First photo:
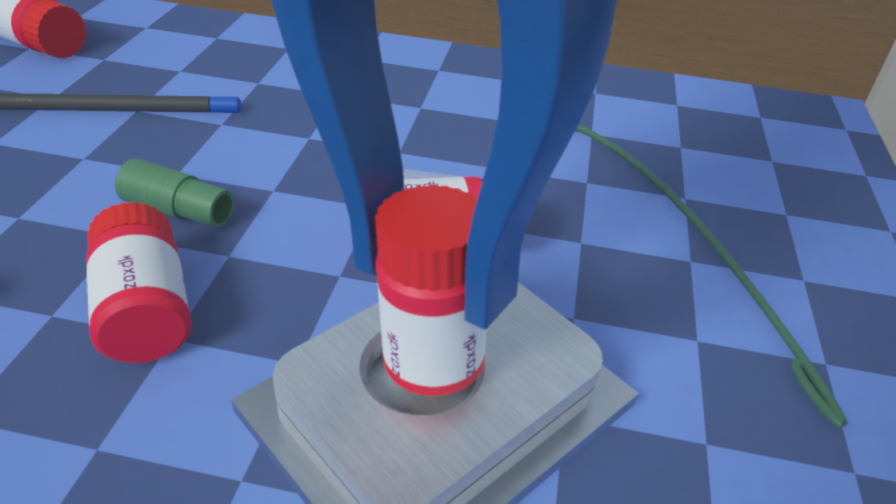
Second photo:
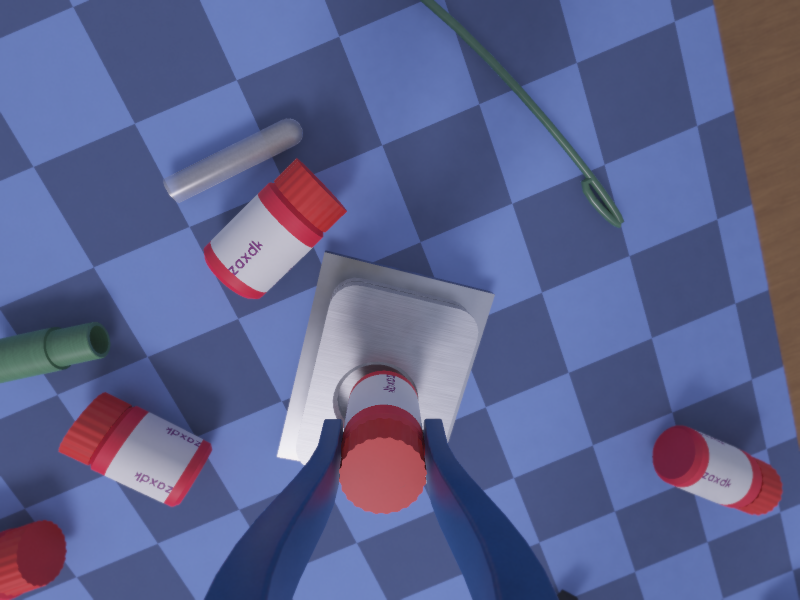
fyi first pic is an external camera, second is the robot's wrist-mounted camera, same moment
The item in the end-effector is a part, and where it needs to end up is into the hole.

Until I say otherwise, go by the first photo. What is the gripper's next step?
Tilt the part's back end 3° right, pivoting on its leading end. Shift the part 3.4 mm left. Then guide it straight in.
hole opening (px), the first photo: [422, 364]
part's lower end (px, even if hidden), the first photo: [434, 361]
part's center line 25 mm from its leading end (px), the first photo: [433, 296]
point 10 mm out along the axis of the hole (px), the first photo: [423, 341]
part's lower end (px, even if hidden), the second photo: [383, 400]
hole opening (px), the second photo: [375, 401]
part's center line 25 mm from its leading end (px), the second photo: [383, 432]
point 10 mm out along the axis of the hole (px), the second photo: [376, 413]
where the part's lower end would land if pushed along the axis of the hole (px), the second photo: [383, 398]
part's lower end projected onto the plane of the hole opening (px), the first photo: [434, 366]
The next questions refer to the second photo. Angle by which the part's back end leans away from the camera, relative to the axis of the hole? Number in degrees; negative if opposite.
0
